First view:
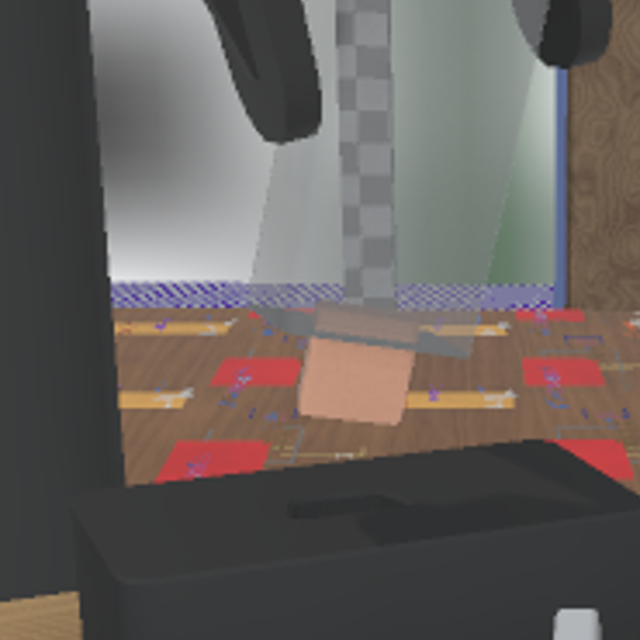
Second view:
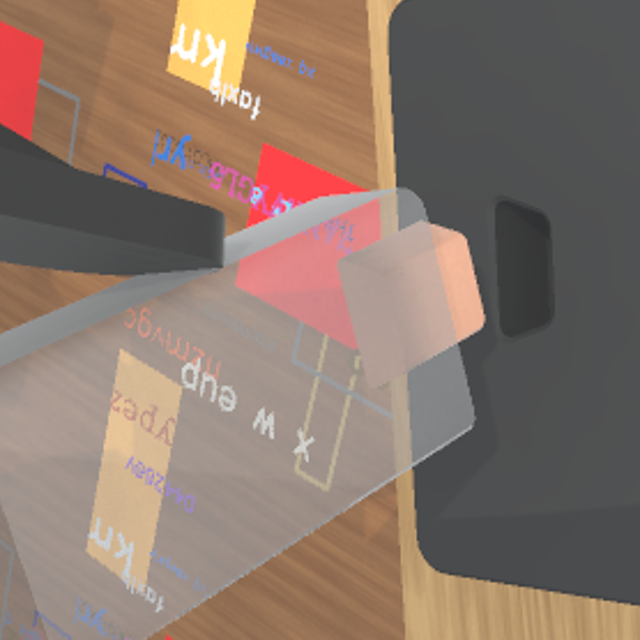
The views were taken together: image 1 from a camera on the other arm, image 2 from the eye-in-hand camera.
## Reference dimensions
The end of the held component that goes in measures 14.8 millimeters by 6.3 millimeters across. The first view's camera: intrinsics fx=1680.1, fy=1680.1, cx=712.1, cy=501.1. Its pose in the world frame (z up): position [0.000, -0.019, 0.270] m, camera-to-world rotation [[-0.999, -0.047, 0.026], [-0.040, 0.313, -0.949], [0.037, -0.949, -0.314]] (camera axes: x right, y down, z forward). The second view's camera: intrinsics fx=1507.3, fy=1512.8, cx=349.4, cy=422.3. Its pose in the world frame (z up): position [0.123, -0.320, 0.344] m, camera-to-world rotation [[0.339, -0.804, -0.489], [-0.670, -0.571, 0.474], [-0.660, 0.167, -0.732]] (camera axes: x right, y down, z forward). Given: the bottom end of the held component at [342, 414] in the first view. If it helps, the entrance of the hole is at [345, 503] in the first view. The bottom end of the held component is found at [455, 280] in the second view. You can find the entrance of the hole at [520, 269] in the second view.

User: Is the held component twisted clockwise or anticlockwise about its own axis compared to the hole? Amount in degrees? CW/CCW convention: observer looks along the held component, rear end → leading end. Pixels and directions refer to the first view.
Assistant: anticlockwise, 3°
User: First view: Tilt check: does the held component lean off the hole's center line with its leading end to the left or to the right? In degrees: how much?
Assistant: left, 13°
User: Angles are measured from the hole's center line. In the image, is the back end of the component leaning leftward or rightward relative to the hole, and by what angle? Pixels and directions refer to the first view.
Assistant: Rightward, 13°
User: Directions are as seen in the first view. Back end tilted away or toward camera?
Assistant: away
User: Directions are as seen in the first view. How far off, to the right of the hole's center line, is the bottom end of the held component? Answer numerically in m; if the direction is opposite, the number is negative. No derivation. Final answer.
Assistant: 0.0000
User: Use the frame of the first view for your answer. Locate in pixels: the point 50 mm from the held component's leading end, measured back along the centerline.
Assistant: [418, 44]
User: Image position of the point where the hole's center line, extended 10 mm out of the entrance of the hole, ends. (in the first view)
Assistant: [342, 433]
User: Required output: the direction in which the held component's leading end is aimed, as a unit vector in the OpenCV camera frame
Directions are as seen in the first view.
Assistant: [-0.24, 0.94, 0.22]
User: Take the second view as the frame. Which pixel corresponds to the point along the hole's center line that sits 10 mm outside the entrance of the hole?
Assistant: [470, 277]
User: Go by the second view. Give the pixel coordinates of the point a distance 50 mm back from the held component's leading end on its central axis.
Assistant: [127, 454]
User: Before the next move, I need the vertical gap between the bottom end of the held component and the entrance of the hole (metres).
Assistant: 0.0128 m
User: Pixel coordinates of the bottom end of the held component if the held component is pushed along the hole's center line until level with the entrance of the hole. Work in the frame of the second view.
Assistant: [520, 269]
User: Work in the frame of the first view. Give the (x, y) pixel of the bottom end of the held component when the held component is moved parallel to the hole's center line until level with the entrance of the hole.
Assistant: [345, 503]
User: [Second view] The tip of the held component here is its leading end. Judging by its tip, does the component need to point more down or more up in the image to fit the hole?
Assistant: down
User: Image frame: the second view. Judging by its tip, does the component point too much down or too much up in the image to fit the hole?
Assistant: up
